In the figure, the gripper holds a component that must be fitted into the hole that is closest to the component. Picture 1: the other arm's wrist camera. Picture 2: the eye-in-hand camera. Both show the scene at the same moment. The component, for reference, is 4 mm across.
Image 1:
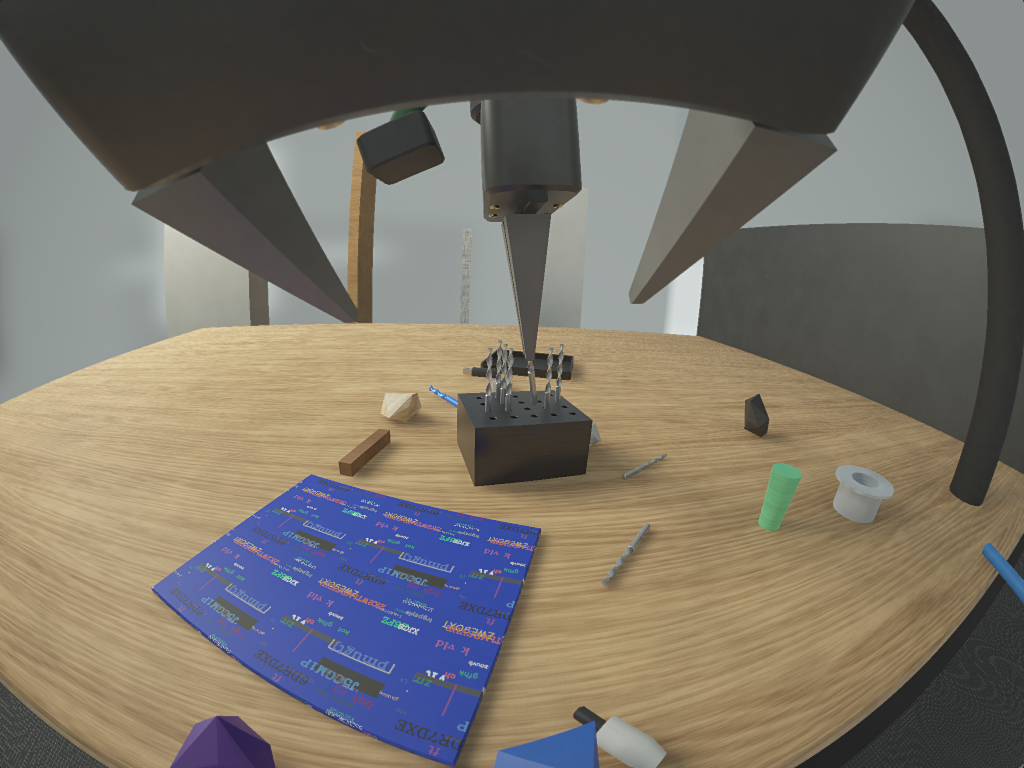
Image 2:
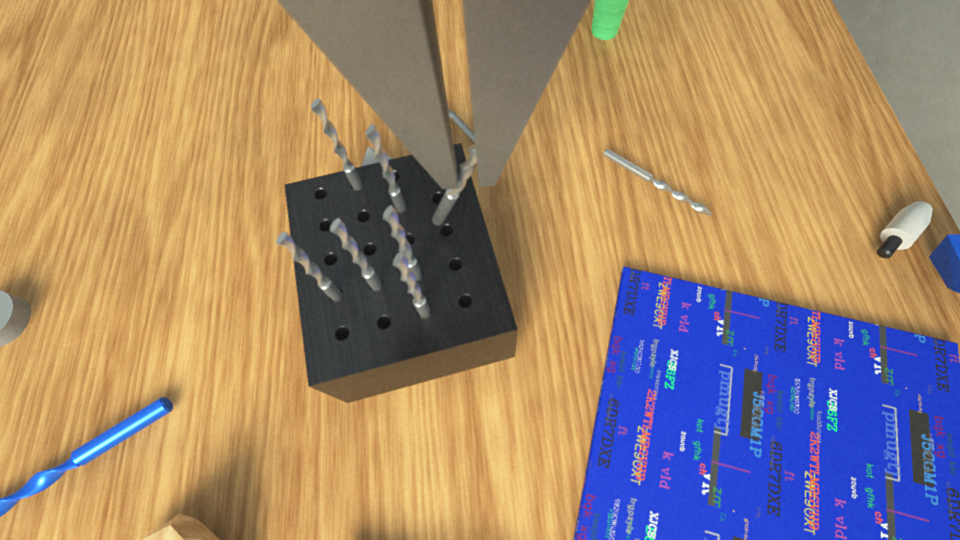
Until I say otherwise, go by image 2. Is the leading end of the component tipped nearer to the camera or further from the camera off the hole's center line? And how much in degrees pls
Further, 14°
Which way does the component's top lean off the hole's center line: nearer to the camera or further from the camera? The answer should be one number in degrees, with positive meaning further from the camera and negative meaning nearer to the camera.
-14
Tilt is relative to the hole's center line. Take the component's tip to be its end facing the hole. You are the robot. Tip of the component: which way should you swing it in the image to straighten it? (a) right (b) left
a
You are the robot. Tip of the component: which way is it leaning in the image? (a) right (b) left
b
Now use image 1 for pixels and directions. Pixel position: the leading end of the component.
(534, 404)
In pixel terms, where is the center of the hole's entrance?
(534, 415)
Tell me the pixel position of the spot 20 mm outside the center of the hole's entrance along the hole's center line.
(536, 387)
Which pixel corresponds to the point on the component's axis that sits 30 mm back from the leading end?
(530, 365)
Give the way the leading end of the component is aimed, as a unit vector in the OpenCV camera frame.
[0.12, 0.82, 0.56]
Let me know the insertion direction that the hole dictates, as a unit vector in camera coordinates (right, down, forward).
[-0.05, 0.96, 0.27]
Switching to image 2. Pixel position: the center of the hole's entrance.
(446, 230)
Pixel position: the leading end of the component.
(437, 220)
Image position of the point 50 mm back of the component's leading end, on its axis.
(472, 156)
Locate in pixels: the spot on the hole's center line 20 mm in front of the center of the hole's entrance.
(439, 201)
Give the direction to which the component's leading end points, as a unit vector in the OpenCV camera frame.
[-0.29, 0.21, 0.94]
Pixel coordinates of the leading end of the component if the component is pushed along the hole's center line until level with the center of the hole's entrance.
(440, 230)
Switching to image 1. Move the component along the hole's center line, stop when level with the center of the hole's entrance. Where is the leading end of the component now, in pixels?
(534, 414)
